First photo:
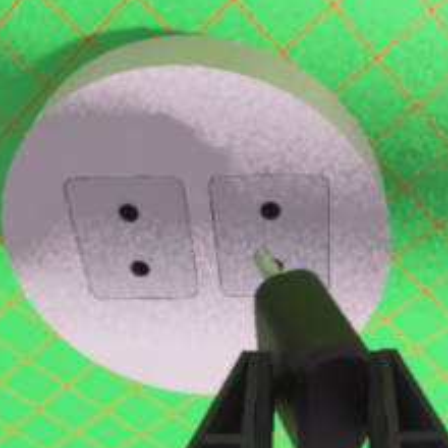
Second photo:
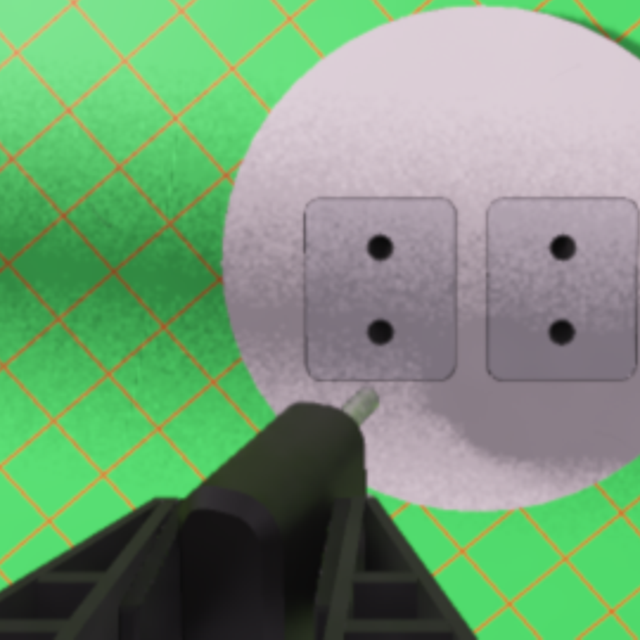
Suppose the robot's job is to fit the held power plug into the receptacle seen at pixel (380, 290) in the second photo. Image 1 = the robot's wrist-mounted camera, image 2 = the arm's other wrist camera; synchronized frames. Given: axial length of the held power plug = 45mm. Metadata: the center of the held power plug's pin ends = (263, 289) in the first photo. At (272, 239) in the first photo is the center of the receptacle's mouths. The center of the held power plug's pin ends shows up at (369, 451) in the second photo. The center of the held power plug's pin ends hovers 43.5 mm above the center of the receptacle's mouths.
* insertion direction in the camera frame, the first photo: [-0.01, -0.67, 0.74]
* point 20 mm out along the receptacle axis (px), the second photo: (376, 322)
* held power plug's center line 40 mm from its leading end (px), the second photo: (245, 596)
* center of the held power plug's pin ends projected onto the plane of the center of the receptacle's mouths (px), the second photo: (379, 353)
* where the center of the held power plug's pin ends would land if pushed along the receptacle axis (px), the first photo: (270, 196)
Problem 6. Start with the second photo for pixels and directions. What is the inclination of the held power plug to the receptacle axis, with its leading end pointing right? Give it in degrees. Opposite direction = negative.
21
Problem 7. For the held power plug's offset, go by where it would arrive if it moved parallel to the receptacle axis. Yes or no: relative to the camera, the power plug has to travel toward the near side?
Yes
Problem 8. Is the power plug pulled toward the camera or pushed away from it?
pushed
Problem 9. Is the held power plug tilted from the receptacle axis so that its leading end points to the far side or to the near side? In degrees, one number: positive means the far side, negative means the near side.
-3
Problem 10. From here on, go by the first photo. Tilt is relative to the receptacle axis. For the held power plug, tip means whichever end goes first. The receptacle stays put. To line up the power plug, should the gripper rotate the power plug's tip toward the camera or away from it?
Rotate the tip 3° toward the camera.
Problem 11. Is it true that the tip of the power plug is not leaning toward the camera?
Yes
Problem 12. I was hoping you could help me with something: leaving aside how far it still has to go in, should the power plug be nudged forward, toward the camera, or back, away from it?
back
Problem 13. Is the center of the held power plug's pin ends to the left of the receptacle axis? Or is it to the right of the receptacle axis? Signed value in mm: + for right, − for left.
-1.3
